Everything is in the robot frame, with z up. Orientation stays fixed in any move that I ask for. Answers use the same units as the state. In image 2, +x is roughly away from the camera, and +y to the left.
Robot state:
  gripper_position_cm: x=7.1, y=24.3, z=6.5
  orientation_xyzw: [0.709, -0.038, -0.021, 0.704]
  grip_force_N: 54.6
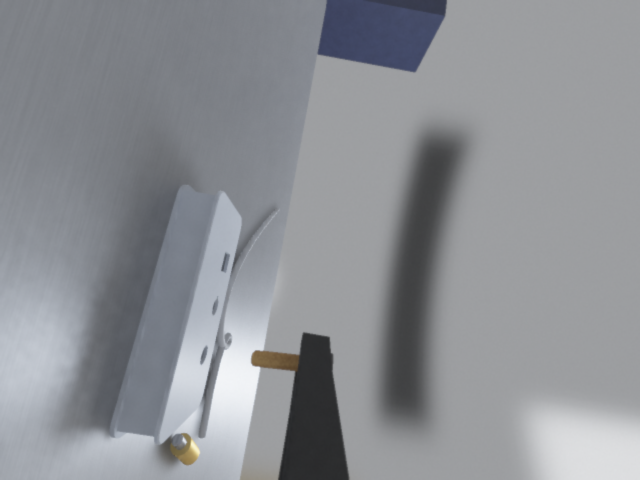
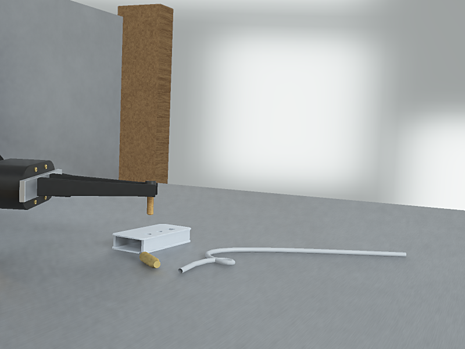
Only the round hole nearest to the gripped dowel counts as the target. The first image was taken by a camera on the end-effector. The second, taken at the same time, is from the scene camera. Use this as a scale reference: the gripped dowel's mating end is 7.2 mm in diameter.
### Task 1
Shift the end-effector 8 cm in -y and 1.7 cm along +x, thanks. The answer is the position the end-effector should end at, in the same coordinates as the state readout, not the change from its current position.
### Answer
x=8.8, y=16.3, z=6.5
